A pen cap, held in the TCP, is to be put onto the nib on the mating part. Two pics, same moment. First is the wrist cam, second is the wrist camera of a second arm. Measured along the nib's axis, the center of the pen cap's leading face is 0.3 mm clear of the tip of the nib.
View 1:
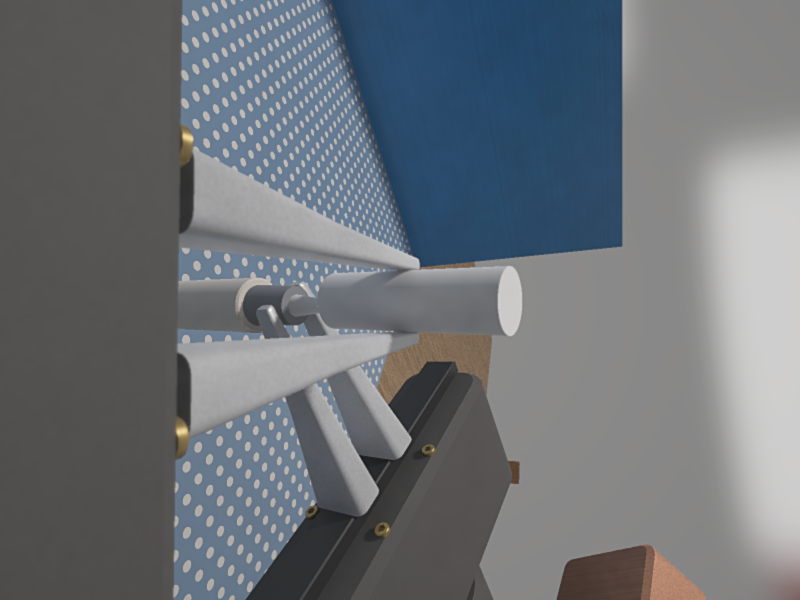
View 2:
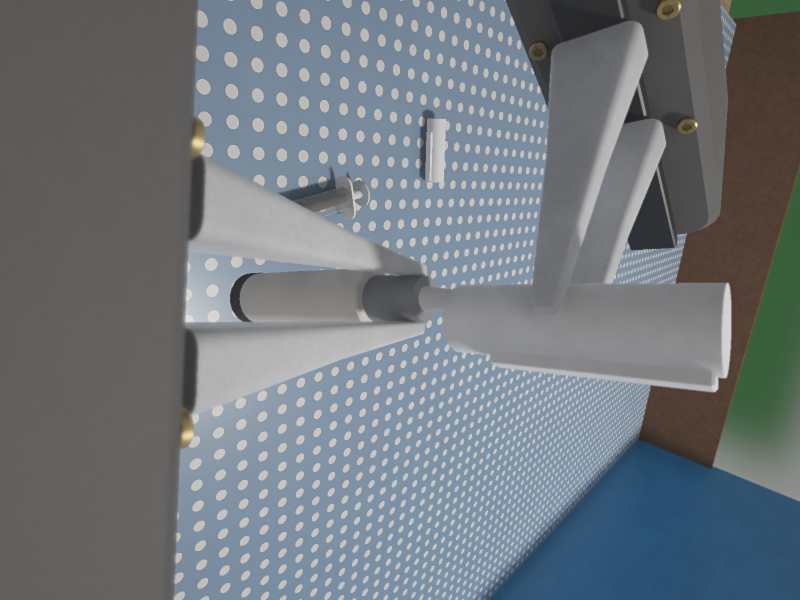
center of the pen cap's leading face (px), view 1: [335, 301]
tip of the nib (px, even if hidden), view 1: [323, 305]
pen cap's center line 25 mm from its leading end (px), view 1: [409, 301]
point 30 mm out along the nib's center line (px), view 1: [414, 306]
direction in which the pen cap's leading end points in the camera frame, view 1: [-0.84, 0.00, 0.54]
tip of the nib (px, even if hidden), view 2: [462, 298]
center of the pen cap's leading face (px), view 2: [460, 318]
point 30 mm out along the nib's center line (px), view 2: [592, 298]
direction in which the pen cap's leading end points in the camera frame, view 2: [-0.78, -0.02, 0.63]
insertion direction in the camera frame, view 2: [-0.79, 0.00, 0.62]
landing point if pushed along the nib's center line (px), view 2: [459, 318]
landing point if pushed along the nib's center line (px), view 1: [334, 301]

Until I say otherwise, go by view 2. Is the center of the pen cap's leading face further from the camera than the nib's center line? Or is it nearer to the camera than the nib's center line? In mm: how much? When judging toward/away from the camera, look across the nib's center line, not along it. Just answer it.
1.2 mm nearer

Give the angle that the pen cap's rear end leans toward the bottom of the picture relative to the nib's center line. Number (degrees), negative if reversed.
1

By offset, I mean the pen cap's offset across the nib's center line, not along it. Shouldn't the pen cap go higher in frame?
Yes

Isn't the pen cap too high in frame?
No

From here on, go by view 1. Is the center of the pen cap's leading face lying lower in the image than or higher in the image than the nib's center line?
higher

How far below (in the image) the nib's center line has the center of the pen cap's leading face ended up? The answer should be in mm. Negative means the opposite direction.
-1.3
